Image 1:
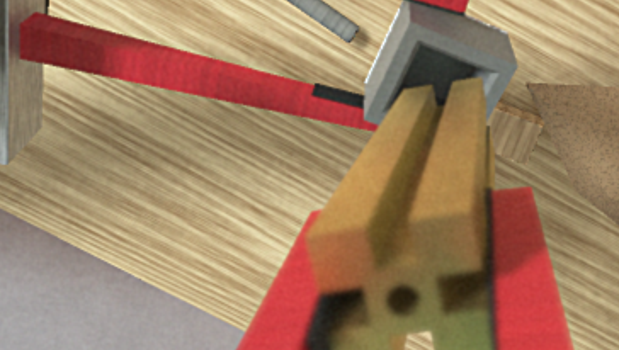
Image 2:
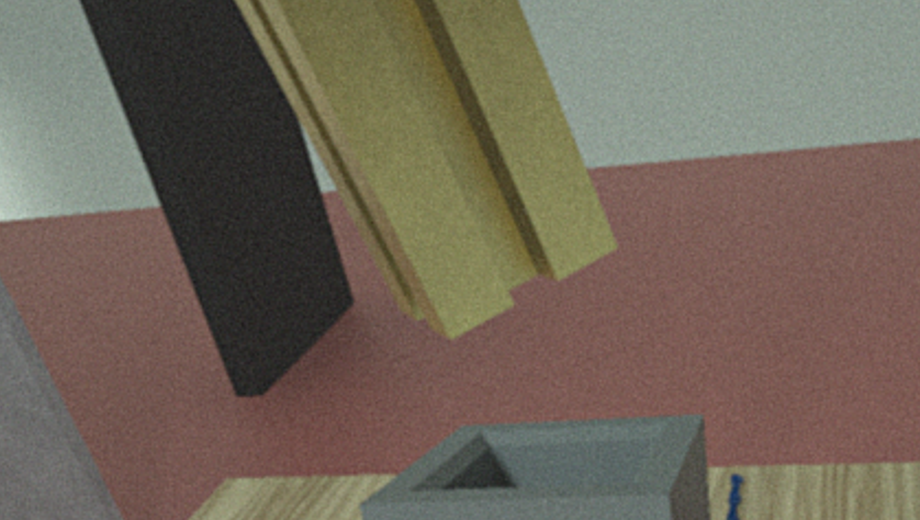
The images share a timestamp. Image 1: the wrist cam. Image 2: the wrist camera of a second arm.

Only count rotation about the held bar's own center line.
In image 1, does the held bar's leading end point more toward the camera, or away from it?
away

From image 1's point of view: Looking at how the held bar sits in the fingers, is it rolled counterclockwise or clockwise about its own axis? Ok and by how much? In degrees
counterclockwise, 2.4°
